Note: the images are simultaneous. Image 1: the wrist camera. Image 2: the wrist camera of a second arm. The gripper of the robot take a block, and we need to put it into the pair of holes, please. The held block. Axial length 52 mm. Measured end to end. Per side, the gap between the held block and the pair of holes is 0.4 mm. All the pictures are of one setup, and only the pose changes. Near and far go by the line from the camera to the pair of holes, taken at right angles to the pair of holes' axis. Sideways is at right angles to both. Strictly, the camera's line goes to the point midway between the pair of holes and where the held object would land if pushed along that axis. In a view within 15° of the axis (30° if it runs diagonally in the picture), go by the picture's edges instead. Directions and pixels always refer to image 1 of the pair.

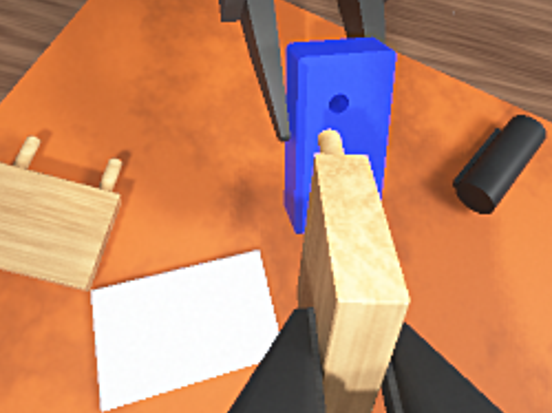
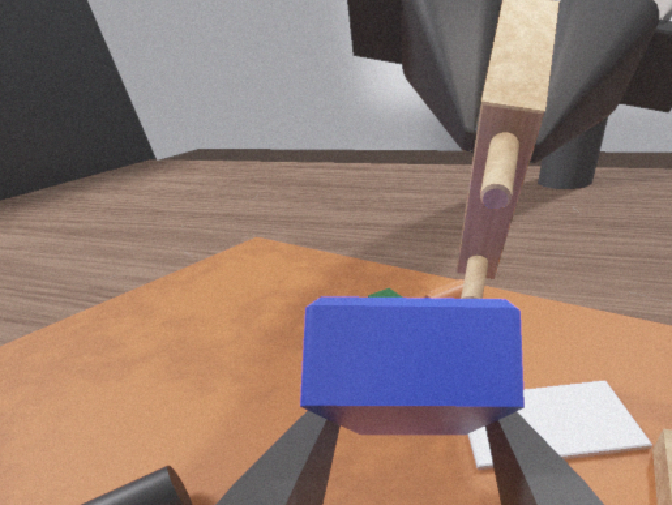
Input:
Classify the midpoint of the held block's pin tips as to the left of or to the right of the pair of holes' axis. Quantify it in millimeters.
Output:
9.4 mm left
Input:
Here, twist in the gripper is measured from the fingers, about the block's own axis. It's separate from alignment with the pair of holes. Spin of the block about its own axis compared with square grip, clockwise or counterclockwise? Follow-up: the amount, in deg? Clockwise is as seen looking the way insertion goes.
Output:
1.5° clockwise
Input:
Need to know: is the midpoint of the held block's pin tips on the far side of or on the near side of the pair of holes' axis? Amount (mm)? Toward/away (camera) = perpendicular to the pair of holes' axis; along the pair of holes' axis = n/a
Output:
9.1 mm to the near side
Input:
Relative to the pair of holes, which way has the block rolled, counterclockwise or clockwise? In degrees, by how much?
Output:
1.5° clockwise
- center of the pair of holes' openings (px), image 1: (335, 153)
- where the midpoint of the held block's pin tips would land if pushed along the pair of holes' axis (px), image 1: (299, 148)

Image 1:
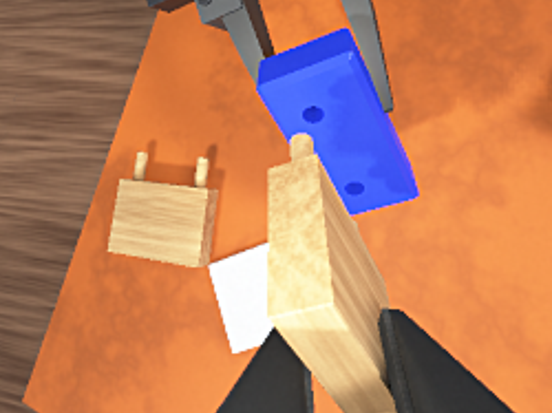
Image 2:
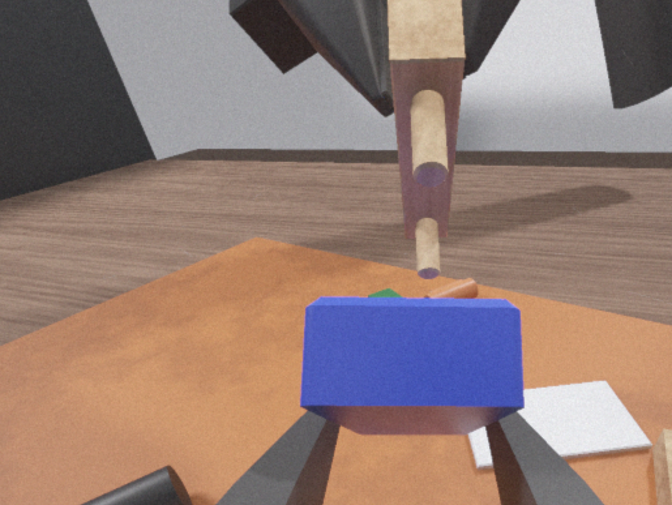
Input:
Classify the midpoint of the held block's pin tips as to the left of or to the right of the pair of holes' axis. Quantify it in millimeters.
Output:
3.6 mm left
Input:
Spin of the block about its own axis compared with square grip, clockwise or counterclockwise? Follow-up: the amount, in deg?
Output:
25.8° counterclockwise
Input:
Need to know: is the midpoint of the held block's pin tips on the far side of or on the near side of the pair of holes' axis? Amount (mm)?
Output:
10.2 mm to the near side
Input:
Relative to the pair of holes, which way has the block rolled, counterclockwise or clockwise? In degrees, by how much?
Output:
1.8° clockwise
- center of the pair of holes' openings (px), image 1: (334, 153)
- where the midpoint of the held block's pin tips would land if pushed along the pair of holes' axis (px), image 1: (322, 131)

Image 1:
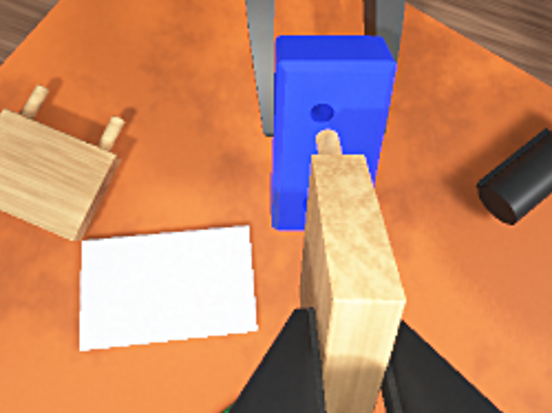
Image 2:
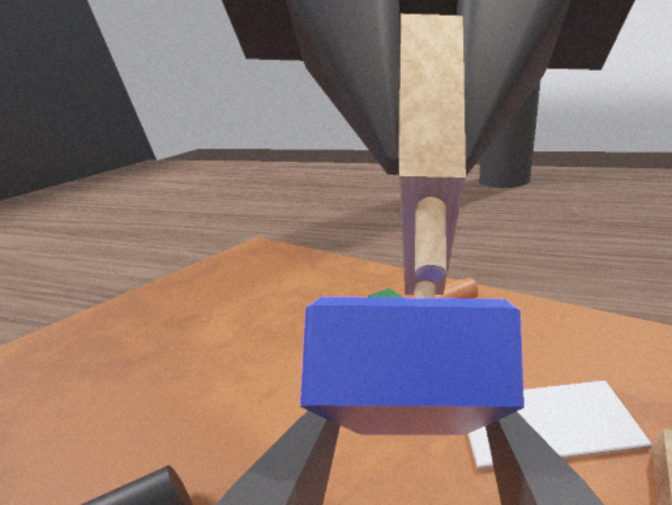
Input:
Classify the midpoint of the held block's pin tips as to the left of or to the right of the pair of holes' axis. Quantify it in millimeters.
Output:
0.0 mm
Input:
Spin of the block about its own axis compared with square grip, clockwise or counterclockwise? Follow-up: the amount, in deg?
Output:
0.0°
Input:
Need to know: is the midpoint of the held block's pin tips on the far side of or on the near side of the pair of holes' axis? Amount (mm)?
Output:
0.0 mm
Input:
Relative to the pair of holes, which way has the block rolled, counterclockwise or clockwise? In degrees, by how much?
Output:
0.0°
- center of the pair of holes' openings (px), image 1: (317, 161)
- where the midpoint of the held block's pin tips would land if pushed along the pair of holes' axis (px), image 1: (317, 161)

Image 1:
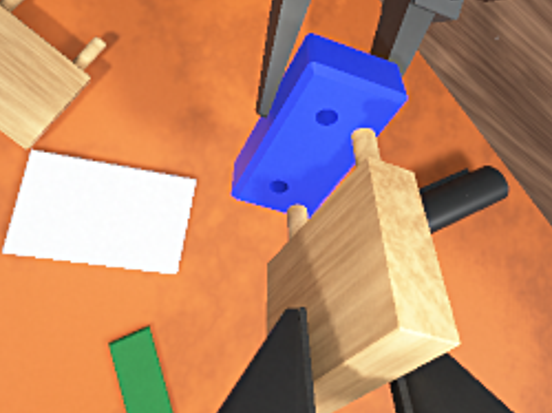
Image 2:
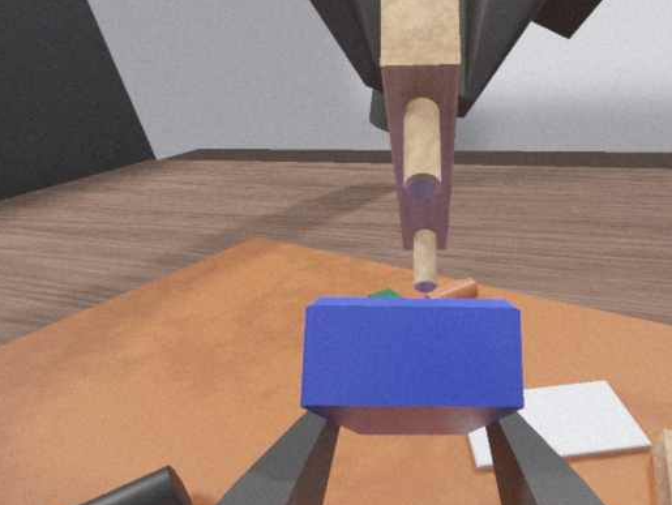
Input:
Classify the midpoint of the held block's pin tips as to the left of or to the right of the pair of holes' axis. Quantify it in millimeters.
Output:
7.5 mm right
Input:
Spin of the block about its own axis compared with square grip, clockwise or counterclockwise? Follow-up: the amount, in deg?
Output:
23.8° clockwise
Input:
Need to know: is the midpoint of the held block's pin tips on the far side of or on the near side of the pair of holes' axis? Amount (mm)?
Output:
11.7 mm to the near side
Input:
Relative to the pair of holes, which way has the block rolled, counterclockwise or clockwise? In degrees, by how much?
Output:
2.5° clockwise
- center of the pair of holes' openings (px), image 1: (301, 154)
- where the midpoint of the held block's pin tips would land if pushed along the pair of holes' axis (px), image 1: (323, 128)
